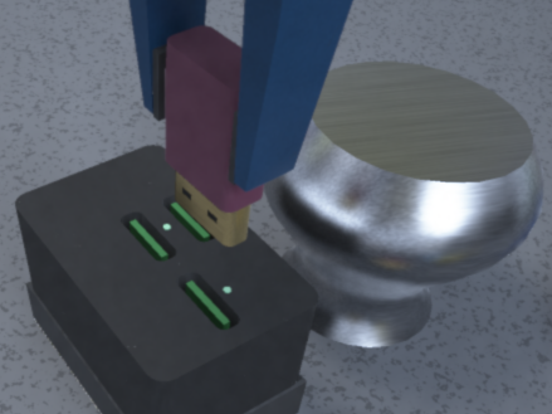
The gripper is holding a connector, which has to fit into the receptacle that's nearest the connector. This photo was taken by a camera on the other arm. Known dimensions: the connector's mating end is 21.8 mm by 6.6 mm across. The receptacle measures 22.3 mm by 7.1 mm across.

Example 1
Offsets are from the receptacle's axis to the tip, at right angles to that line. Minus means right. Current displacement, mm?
0.9 mm

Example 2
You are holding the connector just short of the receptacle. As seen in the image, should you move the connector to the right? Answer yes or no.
Yes

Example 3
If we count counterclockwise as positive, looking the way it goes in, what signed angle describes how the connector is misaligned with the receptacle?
1.9°

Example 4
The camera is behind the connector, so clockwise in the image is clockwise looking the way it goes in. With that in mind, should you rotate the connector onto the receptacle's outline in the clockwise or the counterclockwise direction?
Rotate it in the clockwise direction.
